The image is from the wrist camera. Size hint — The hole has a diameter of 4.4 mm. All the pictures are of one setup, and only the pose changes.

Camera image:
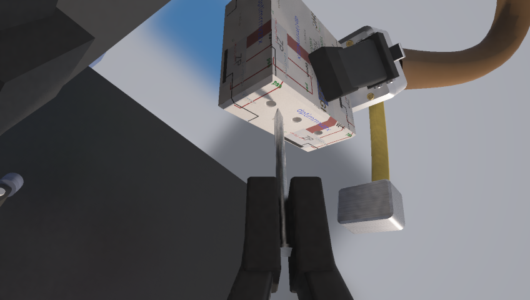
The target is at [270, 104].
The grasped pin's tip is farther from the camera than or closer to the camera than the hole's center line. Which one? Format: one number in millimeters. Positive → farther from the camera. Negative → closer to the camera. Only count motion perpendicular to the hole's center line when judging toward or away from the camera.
-0.4

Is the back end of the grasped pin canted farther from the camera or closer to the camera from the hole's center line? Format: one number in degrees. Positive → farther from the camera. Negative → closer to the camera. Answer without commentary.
-15

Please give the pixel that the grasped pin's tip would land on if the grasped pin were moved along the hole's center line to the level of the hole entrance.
[277, 103]

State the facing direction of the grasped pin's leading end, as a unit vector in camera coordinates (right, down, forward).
[0.00, -0.78, 0.63]

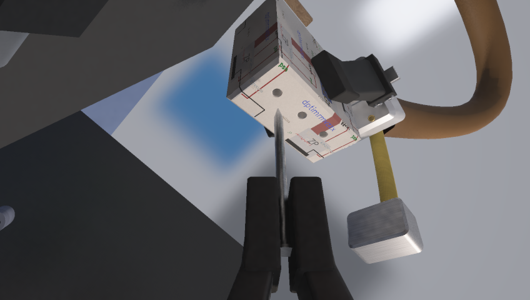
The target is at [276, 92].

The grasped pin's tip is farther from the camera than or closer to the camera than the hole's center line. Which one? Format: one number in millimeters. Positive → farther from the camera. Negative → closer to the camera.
0.1

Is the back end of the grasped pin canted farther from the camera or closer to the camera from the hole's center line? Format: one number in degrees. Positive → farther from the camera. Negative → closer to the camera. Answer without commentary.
0

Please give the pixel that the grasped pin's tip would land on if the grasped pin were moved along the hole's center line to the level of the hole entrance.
[277, 93]

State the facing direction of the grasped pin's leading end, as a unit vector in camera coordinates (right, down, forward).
[0.00, -0.78, 0.63]

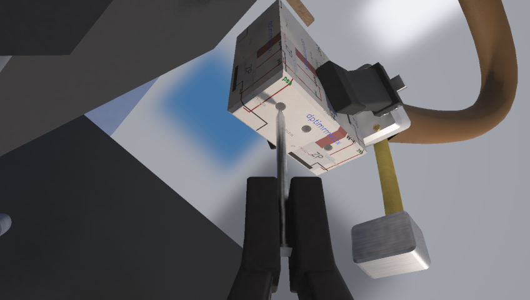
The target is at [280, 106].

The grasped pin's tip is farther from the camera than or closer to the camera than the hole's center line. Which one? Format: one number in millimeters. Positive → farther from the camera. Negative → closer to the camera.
0.0

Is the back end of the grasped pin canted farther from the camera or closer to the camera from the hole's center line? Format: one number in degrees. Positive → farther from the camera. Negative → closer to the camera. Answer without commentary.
0

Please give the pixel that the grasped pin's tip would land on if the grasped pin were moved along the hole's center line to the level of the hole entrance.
[280, 106]

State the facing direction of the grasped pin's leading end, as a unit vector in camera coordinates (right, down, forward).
[0.02, -0.78, 0.63]

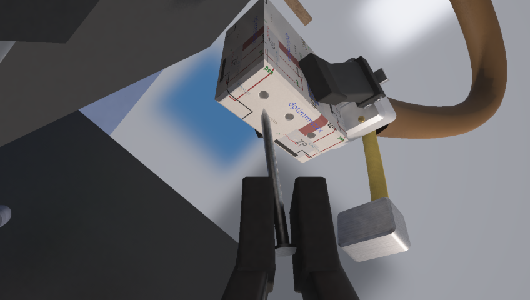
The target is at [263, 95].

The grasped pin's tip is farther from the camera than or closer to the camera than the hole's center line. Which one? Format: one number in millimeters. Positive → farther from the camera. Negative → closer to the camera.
-2.9

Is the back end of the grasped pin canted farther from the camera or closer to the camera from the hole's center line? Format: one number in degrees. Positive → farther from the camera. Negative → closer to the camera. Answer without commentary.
0

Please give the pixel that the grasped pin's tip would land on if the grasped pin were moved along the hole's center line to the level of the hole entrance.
[263, 90]

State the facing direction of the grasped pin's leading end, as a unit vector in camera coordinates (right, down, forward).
[-0.10, -0.78, 0.62]

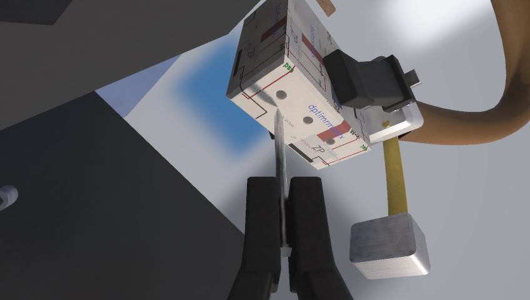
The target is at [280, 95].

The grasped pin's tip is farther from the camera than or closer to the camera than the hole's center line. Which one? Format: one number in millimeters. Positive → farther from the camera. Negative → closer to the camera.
7.3

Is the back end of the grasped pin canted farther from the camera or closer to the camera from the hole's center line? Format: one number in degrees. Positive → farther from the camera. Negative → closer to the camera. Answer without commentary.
-2

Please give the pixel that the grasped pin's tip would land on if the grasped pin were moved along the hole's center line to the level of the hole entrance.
[278, 107]

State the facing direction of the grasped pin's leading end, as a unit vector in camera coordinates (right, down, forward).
[0.00, -0.78, 0.63]
